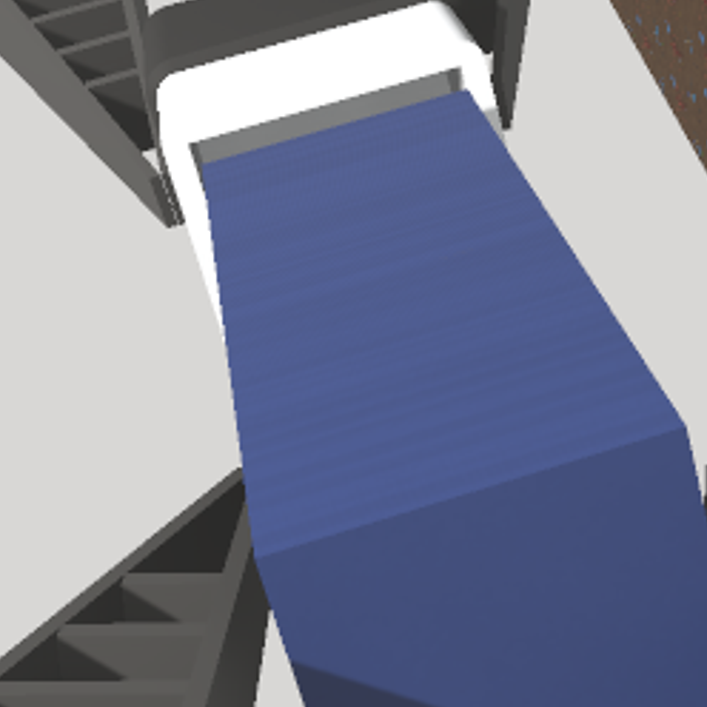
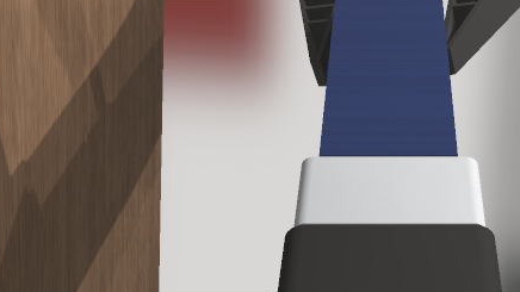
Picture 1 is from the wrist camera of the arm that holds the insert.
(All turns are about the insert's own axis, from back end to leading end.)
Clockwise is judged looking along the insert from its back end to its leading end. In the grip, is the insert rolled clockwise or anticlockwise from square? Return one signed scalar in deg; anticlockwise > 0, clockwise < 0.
13
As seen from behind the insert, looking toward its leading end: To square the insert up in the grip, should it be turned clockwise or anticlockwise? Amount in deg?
13° clockwise
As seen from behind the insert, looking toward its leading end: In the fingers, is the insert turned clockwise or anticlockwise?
Anticlockwise
